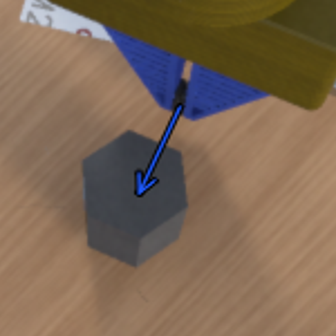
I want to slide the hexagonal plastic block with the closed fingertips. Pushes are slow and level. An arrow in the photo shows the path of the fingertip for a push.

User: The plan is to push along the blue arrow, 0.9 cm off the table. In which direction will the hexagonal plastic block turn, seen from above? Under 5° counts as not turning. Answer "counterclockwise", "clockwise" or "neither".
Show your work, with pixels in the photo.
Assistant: The push goes from [180, 106] to [139, 192].
In the photo, it goes mostly down.
The center of mass is at [132, 201]. Projected to the push's height, it's at [131, 210].
The push's line passes through the center of mass.
Pushing down, through the center of mass, slides it with almost no turn.
Answer: neither
